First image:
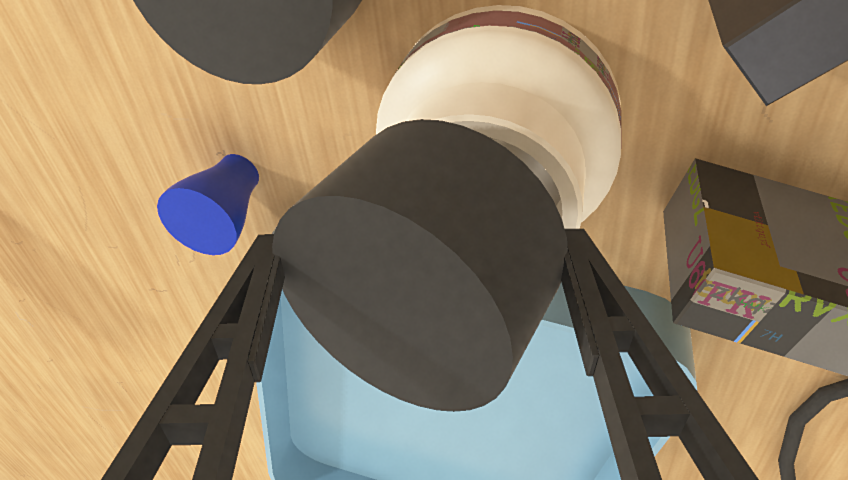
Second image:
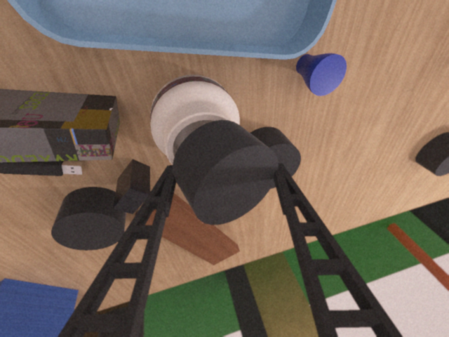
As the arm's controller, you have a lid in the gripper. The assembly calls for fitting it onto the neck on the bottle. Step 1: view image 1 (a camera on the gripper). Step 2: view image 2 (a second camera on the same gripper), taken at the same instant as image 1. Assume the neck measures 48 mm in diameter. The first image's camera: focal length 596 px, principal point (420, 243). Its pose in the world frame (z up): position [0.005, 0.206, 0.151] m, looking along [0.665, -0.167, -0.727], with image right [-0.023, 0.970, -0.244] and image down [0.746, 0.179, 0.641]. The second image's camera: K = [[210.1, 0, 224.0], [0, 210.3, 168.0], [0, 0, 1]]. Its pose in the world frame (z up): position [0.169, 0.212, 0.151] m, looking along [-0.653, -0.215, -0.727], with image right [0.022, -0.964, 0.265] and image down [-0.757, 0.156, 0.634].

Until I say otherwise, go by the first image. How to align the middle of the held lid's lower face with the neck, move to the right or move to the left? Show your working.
Leading end at (452, 227), neck at (475, 209)
Gap along the axis ≈ 10.3 mm
Pushed straight on, it lands at (461, 200)
Its miss has a component of 16.3 px to the left
Scale that way ≈ 4.32 px/mm
Offset = 16.3 / 4.32 = 3.8 mm
Answer: Right
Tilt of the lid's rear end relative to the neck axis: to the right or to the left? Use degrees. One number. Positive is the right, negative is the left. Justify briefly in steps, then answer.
Leading end at (452, 227)
20 mm back along its center line: (406, 284)
If it were straight, that would be at (431, 291)
The difference has a component of 26.1 px to the left
At about 5.11 px/mm, that's 26.1 / 5.11 = 5.1 mm
Its rear end leans asin(5.1 / 20) = 15° that way, so its leading end points to the right
Answer: -15
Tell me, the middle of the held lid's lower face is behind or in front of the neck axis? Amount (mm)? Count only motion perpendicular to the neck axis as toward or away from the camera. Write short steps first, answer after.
The first image: leading end at (452, 227), neck at (475, 209)
The second image: leading end at (213, 159), neck at (204, 148)
Let g be the gap along the axis, d the offset away from the first image's camera, and s the offset to the right in the first image
s ≈ -3.8 mm
In the first image it looks 5.2 mm out along the axis: 0.62 g + 0.78 d + 0.02 s = 5.2
In the second image it looks 8.3 mm out along the axis: 0.59 g - 0.74 d - 0.31 s = 8.3
Solving: g = 10.3 mm, d = -1.4 mm
Answer: 1.4 mm in front
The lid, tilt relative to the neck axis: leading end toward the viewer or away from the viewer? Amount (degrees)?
3 deg toward
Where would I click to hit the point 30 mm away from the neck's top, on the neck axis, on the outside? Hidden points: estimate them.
(448, 301)
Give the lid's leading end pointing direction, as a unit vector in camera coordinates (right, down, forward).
[0.49, -0.58, 0.65]
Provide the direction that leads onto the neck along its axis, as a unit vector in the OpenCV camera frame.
[0.24, -0.64, 0.73]
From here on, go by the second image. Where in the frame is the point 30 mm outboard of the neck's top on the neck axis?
(215, 179)
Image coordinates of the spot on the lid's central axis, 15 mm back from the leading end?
(226, 173)
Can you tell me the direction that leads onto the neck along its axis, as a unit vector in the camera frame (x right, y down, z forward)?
[-0.26, -0.63, 0.73]
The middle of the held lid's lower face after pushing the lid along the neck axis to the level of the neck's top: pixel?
(209, 149)
